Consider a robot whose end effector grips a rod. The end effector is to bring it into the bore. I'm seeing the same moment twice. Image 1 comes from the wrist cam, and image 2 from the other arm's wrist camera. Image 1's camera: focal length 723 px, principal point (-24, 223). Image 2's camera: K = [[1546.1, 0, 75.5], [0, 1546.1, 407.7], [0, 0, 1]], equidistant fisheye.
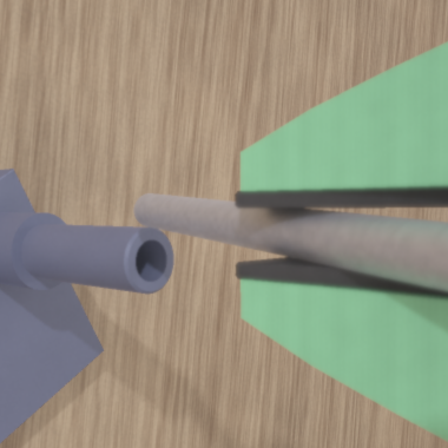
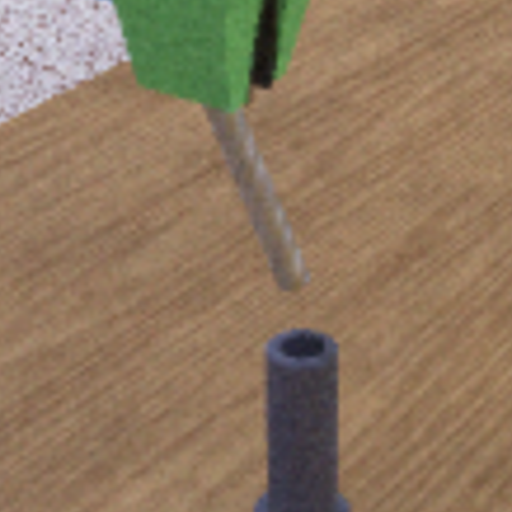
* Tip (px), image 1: (149, 210)
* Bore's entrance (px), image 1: (151, 260)
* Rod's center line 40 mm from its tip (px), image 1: (342, 240)
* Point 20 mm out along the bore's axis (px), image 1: (268, 270)
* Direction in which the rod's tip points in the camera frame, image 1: [-0.16, -0.08, 0.98]
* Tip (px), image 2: (295, 283)
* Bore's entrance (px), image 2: (301, 346)
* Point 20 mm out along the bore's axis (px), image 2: (300, 207)
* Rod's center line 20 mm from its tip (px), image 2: (239, 149)
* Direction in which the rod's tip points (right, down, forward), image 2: [0.40, 0.84, 0.36]
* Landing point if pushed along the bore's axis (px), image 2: (295, 313)
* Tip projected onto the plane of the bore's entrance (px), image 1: (126, 210)
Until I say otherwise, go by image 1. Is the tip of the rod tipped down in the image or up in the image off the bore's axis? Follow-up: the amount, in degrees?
Up, 5 degrees
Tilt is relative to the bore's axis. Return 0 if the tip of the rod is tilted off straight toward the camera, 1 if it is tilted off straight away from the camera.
1
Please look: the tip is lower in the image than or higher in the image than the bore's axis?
Higher
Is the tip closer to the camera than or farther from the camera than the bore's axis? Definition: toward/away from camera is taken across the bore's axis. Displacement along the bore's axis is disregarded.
Closer
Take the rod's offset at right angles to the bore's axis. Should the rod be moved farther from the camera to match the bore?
Yes
